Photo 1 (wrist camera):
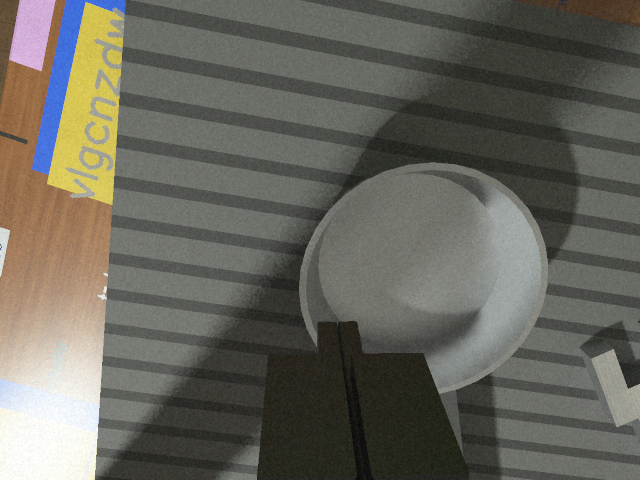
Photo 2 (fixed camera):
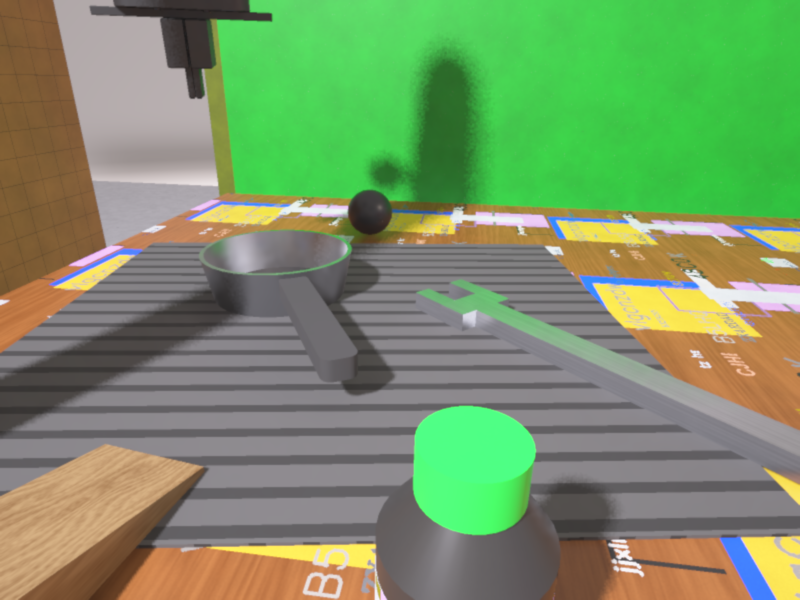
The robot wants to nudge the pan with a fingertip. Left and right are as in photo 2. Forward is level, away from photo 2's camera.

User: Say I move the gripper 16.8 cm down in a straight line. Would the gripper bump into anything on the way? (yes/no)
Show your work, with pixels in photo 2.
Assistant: Path of the gripper's tip: (197, 97) to (222, 290)
Height above the table: 15.8 cm to -1.0 cm
After 12.0 cm, a finger hits the pan at (210, 244).
Answer: yes
